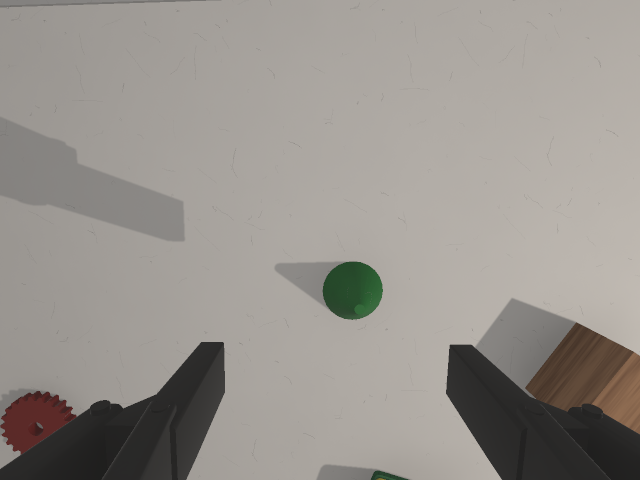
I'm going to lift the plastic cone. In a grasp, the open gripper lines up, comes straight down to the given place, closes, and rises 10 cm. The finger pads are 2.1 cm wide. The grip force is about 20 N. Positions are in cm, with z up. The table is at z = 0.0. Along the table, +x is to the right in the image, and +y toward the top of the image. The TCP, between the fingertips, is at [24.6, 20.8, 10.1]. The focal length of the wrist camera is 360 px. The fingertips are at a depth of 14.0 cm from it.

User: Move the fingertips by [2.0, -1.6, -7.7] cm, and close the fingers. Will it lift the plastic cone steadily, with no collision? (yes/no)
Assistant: no

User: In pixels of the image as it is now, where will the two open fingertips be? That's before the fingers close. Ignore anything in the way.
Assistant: [289, 329] and [431, 330]

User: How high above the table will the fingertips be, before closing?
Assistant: 2.4 cm
